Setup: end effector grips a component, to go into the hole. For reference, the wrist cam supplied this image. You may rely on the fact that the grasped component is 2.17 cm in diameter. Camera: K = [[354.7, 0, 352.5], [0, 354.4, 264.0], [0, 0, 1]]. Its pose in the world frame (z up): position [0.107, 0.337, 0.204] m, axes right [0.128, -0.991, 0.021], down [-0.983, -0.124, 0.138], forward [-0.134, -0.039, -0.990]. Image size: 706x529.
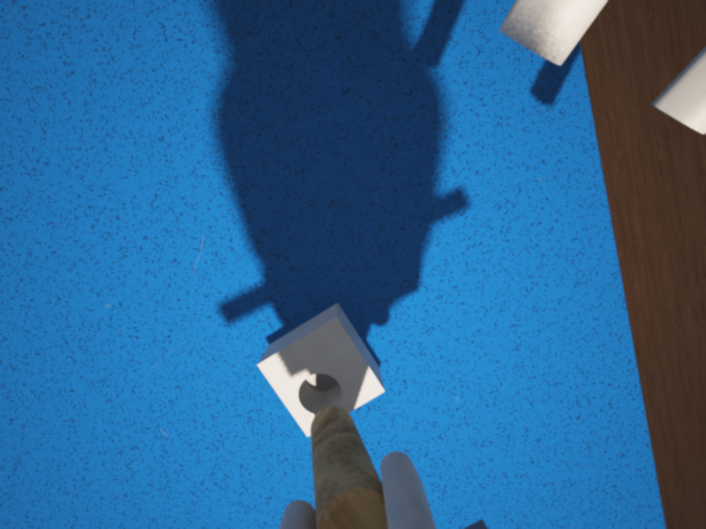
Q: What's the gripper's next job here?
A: Tilt the component's back end 5° left and 16° to the far side, pivoting on its tip. Move the component 7.9 mm left and 9.5 mm to the near side. Then push it straight in.
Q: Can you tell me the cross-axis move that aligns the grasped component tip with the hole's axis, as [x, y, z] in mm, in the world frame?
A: [9.3, 8.1, 0.0]
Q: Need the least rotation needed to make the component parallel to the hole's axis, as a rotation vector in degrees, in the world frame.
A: [-5, -16, 0]
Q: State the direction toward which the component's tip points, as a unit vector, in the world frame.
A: [-0.27, 0.09, -0.96]
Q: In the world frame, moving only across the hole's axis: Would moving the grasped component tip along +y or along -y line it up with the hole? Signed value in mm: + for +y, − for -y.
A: 8.1
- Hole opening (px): (320, 394)
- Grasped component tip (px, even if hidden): (332, 428)
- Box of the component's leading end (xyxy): [312, 408, 351, 448]
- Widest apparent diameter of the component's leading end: 41 px
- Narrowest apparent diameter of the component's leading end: 38 px
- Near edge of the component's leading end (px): (333, 408)
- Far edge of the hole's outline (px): (318, 414)
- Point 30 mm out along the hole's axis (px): (315, 428)
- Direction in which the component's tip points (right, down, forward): [-0.14, 0.12, 0.98]
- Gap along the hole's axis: 14.4 mm
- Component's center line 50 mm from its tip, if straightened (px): (327, 512)
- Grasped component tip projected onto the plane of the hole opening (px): (333, 412)
